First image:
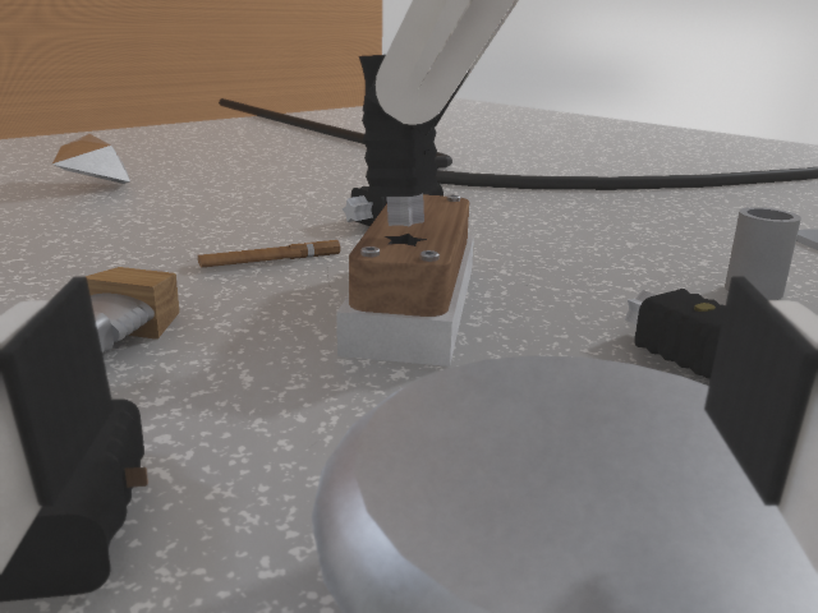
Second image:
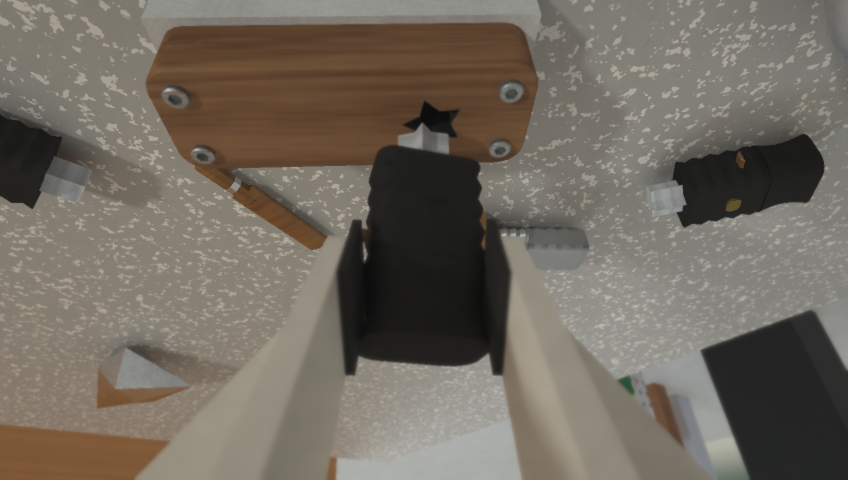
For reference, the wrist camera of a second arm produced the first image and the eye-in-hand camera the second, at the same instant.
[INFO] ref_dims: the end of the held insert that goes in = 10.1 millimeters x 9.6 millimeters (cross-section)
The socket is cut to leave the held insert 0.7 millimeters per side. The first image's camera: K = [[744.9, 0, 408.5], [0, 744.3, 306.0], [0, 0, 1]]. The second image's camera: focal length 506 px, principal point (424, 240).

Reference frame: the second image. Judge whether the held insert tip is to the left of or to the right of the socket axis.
Left
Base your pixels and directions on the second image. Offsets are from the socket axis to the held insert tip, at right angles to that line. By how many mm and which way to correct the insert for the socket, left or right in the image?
2.3 mm right
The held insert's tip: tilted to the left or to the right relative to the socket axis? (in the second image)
Right
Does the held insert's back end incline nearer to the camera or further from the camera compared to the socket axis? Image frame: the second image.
Further
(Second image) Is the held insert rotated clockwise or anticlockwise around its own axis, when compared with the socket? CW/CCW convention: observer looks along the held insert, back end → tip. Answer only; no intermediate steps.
Clockwise
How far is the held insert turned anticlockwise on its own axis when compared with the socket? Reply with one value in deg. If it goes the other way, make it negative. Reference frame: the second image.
-14
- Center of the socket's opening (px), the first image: (404, 239)
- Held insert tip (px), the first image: (405, 223)
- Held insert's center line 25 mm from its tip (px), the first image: (400, 130)
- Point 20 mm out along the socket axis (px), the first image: (406, 167)
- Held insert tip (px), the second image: (423, 139)
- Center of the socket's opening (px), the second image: (433, 124)
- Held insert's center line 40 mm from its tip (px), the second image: (423, 326)
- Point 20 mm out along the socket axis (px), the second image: (440, 198)
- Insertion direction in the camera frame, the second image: [-0.05, -0.82, 0.57]
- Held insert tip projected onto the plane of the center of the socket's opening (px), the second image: (422, 125)
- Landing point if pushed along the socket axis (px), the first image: (404, 237)
